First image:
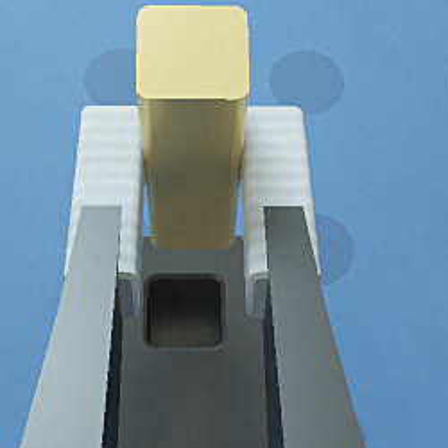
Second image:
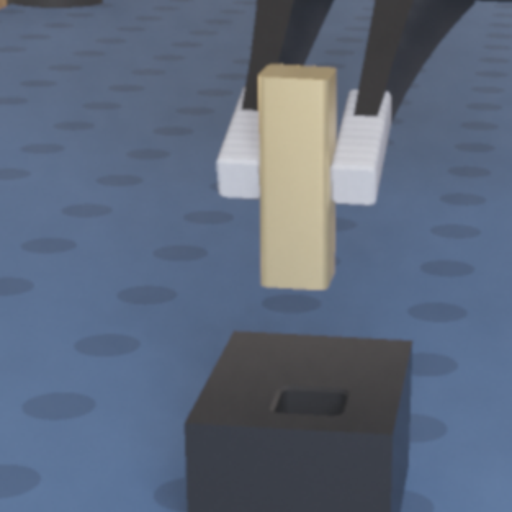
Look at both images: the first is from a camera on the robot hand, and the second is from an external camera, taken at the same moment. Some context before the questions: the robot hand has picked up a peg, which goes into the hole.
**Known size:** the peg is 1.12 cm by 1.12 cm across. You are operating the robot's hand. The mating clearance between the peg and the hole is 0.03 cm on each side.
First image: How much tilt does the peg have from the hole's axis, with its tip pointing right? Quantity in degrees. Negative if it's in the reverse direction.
0
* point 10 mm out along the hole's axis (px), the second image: (310, 347)
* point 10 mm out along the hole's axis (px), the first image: (183, 286)
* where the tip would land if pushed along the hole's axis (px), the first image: (192, 282)
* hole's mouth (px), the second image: (310, 400)

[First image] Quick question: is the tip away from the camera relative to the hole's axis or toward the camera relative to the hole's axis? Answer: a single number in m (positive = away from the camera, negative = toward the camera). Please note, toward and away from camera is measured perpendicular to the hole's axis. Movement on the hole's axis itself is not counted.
0.005

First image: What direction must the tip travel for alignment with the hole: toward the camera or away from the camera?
toward
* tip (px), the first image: (192, 211)
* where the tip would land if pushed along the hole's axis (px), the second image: (298, 410)
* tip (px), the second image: (298, 278)
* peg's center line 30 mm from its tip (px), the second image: (297, 97)
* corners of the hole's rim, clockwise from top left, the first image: (147, 277), (220, 276), (222, 346), (146, 346)

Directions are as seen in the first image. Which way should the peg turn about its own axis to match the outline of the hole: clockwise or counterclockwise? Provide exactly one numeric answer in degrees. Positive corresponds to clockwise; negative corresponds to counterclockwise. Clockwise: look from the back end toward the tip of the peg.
-1

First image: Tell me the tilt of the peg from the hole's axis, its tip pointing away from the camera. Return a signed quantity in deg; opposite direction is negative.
0
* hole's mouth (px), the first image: (184, 311)
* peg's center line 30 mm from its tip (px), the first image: (192, 75)
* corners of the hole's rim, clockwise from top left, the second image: (282, 386), (347, 389), (339, 415), (272, 411)

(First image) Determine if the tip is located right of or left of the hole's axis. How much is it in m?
right, 0.001 m
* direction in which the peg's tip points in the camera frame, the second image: [-0.04, 0.91, 0.42]

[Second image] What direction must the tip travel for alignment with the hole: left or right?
right

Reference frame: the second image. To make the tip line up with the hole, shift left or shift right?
right

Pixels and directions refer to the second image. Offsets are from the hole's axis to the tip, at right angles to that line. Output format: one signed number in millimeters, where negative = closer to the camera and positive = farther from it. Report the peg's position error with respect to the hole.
-5

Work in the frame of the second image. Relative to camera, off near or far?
Near

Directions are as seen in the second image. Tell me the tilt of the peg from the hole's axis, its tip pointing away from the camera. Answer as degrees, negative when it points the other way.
0
